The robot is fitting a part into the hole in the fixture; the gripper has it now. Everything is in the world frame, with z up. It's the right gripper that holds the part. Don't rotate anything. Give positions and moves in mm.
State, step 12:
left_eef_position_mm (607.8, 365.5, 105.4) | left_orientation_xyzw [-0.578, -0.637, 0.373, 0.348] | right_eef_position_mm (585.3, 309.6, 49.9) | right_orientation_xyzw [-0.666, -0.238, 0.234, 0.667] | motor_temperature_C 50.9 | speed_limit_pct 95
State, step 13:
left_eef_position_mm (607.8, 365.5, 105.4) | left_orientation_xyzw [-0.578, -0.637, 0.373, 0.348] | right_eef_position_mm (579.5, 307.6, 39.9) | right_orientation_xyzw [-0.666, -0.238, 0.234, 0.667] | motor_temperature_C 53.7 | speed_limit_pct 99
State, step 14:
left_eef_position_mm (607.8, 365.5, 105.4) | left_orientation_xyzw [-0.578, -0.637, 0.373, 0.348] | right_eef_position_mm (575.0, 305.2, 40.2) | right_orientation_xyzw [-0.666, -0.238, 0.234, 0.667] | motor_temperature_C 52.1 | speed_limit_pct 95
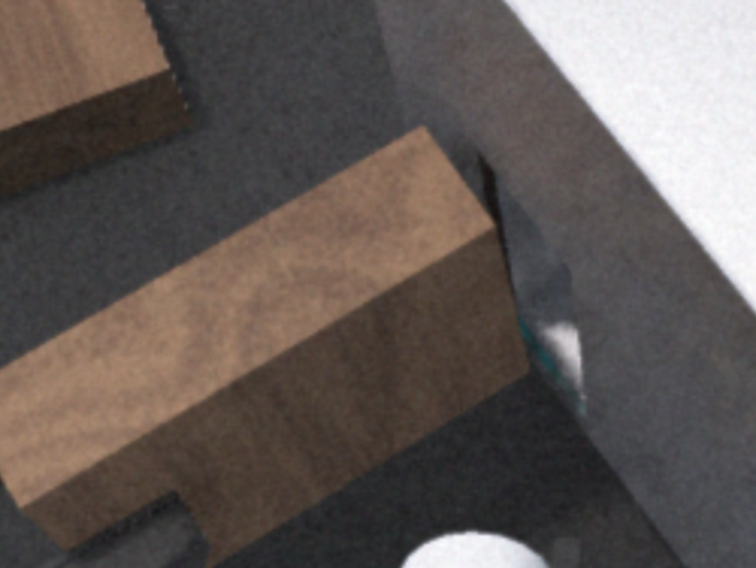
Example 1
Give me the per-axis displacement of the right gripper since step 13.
(-4.5, -2.4, 0.3)
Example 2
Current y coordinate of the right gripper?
305.2
